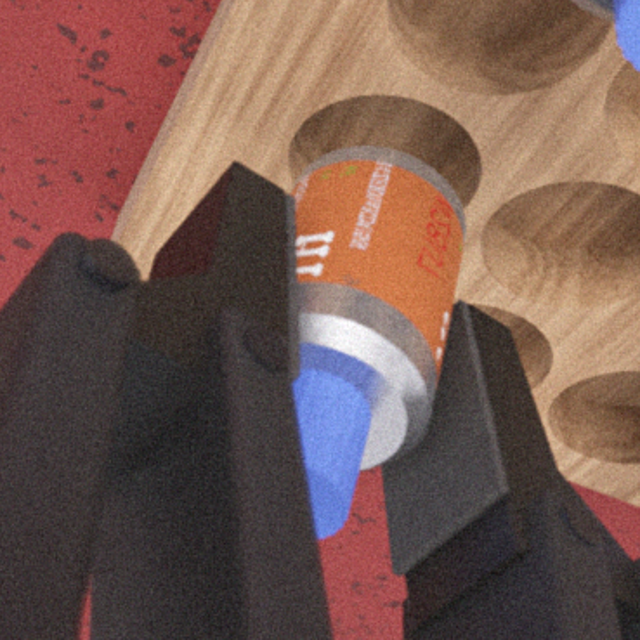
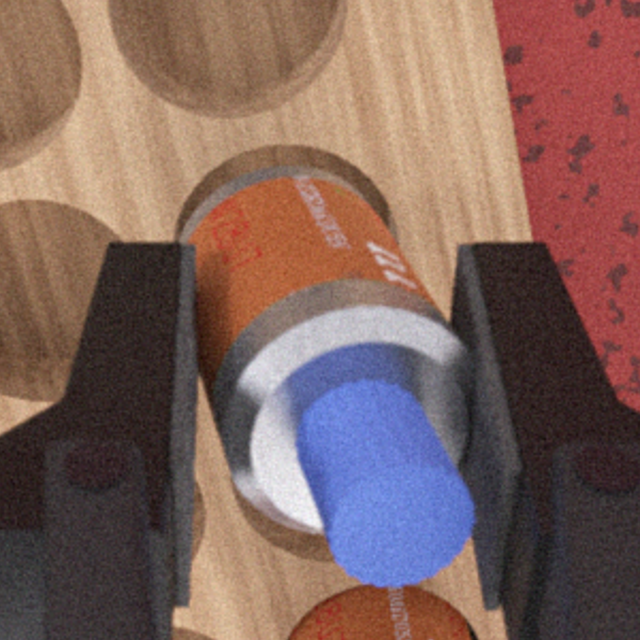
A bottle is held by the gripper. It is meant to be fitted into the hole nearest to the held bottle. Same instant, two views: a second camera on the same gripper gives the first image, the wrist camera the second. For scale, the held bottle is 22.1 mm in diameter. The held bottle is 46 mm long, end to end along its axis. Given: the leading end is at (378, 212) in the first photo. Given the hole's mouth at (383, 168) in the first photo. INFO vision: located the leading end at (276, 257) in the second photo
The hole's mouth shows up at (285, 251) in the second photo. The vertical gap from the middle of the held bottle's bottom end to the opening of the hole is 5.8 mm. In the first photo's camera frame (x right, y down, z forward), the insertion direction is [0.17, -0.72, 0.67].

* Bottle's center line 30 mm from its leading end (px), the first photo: (326, 379)
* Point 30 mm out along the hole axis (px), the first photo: (360, 359)
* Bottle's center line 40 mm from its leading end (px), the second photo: (379, 477)
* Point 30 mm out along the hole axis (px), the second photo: (295, 377)
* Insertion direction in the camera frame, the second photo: [0.03, -0.35, 0.94]
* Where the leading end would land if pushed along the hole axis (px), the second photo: (274, 237)
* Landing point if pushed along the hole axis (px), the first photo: (381, 180)

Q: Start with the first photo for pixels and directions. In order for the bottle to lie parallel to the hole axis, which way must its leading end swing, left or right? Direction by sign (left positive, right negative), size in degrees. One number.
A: +6

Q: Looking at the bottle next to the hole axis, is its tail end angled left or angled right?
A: Left

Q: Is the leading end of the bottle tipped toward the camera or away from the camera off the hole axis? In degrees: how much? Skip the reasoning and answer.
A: Away, 9°

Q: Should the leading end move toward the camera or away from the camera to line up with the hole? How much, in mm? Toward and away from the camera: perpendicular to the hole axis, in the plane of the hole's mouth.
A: Toward, 2.0 mm

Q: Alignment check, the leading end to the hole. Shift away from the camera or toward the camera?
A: Toward

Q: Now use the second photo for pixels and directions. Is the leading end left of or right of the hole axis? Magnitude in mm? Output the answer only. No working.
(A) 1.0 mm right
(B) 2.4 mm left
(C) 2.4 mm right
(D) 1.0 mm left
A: D

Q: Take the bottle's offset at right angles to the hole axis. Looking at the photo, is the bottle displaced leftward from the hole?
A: Yes
